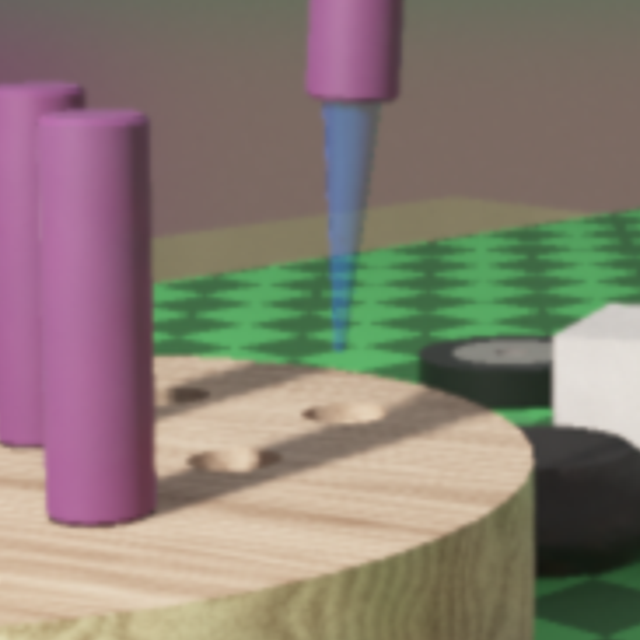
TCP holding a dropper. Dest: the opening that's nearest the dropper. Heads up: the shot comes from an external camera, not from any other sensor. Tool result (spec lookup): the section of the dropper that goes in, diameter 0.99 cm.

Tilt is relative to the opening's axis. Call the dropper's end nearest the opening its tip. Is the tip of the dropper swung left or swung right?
It's swung left.
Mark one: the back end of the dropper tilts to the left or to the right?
right
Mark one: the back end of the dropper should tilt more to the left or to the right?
left
